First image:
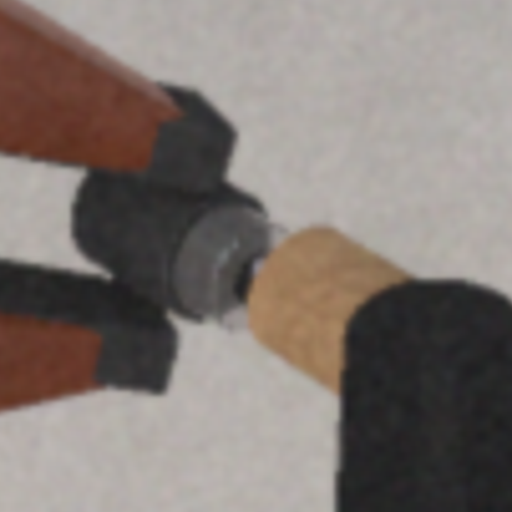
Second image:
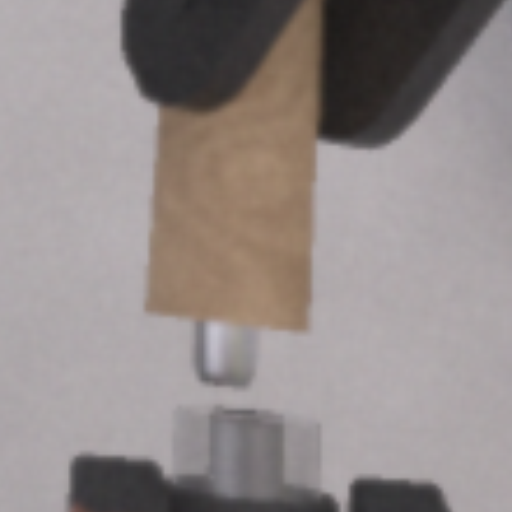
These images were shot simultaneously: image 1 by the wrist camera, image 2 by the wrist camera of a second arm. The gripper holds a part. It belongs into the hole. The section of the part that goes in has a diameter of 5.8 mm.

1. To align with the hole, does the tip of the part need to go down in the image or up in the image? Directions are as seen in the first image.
down
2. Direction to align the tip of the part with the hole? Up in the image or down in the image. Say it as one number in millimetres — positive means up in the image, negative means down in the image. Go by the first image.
-1.7
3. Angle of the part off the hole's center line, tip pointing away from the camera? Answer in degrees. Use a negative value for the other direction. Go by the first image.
-1
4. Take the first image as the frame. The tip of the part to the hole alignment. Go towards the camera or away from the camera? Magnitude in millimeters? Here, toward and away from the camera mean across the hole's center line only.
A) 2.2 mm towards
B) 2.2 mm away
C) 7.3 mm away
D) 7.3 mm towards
B
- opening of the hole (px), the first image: x=257, y=279
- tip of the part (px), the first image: x=267, y=267
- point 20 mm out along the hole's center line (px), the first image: x=385, y=353
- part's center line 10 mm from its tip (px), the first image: x=330, y=307
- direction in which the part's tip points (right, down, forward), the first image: [-0.70, -0.45, 0.55]
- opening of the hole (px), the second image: x=246, y=412
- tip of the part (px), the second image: x=222, y=384
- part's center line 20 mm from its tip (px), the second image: x=234, y=155
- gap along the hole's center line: 2.3 mm
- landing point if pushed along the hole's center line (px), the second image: x=222, y=412
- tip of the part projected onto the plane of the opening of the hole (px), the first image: x=253, y=259
